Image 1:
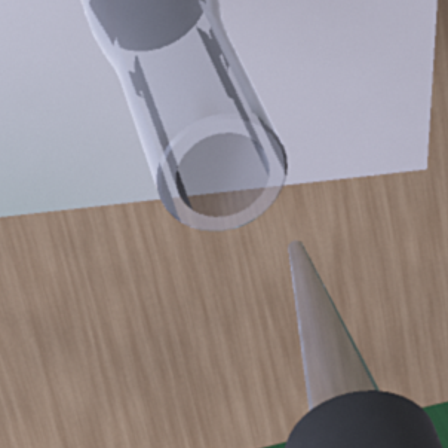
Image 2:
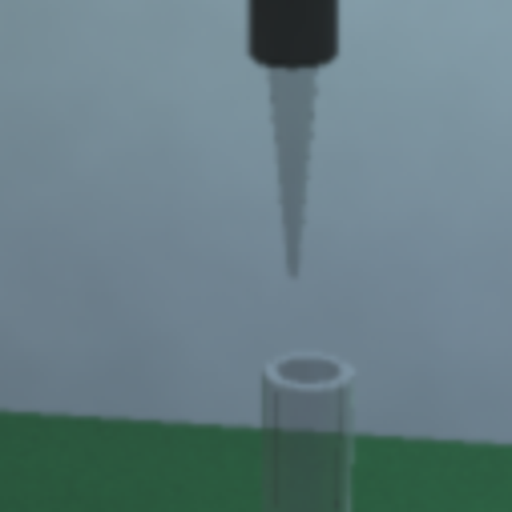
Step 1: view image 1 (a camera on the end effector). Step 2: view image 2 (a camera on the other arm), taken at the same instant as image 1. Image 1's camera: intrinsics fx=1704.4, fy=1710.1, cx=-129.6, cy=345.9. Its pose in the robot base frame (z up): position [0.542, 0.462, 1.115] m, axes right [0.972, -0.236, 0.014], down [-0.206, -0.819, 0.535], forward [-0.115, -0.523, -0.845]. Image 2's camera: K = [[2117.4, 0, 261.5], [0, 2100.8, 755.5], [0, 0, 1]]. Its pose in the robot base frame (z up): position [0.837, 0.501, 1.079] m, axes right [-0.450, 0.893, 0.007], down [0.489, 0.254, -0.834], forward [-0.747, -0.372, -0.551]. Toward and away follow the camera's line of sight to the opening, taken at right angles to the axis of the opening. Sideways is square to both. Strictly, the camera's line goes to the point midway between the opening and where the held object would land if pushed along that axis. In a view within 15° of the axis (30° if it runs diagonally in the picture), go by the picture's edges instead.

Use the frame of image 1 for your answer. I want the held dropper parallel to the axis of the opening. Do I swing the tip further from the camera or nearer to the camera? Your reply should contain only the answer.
Further
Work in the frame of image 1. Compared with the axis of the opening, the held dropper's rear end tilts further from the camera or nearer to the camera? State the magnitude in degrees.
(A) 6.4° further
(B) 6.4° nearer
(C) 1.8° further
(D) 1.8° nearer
C
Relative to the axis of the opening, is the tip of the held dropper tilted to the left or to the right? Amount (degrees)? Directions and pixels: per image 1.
Right, 3.9°
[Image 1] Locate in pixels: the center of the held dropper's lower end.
(295, 246)
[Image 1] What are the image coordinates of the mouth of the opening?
(222, 175)
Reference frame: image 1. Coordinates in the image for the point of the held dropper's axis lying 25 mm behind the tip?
(343, 398)
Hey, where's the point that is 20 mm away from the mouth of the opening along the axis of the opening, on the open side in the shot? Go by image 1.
(260, 267)
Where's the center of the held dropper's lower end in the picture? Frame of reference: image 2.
(293, 277)
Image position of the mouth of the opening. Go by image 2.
(308, 370)
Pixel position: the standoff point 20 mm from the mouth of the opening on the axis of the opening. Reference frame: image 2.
(311, 245)
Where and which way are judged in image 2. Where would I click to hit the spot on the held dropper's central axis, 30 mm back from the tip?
(293, 69)
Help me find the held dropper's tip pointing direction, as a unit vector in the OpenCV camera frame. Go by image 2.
[0.01, 0.87, 0.49]
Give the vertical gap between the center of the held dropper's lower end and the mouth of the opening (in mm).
16.2 mm
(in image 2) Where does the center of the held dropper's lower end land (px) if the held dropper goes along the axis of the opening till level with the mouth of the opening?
(291, 379)
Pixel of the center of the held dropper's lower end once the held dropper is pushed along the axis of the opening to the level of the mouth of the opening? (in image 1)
(262, 173)
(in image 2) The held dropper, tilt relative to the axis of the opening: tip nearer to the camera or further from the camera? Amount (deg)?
Nearer, 4.2°
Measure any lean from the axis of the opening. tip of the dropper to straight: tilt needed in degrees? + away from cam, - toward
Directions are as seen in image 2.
+4.2°
